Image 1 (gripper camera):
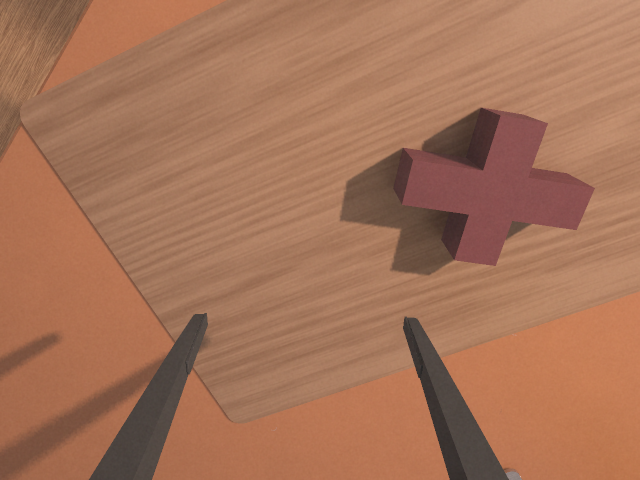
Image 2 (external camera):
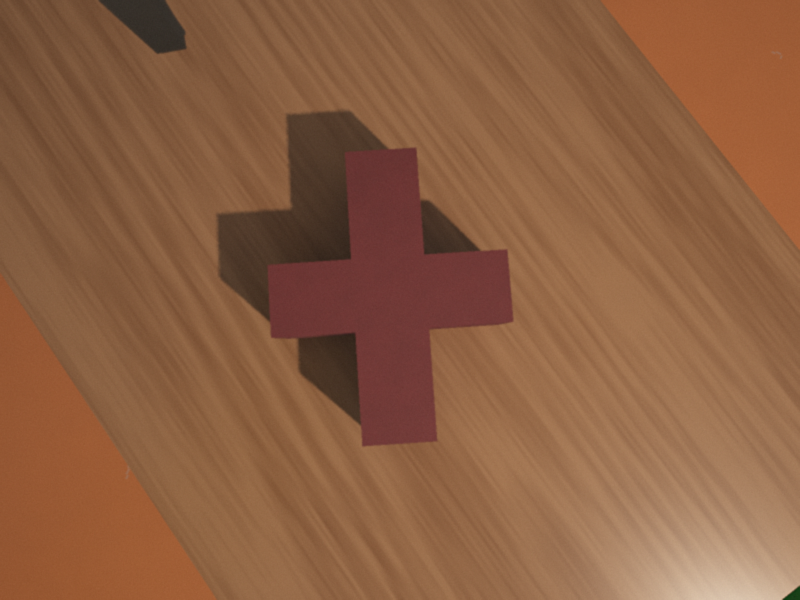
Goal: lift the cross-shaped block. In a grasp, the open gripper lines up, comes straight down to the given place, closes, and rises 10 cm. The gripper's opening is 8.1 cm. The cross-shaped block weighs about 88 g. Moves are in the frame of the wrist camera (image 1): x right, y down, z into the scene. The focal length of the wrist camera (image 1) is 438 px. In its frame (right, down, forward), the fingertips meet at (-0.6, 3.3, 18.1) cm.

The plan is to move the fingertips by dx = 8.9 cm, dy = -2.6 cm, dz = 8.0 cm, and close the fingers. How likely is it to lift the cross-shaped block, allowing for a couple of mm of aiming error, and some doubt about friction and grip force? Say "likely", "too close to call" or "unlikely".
unlikely

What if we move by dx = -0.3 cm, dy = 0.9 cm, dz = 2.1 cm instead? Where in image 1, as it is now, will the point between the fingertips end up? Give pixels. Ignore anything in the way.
(300, 331)

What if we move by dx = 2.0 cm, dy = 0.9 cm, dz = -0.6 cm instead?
(355, 345)

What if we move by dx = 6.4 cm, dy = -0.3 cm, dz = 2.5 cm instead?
(443, 304)

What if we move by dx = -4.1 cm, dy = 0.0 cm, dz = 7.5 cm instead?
(239, 297)

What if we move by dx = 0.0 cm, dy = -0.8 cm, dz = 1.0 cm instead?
(306, 298)

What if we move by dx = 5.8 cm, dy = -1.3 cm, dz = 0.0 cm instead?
(446, 288)

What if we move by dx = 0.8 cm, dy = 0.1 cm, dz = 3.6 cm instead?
(324, 309)
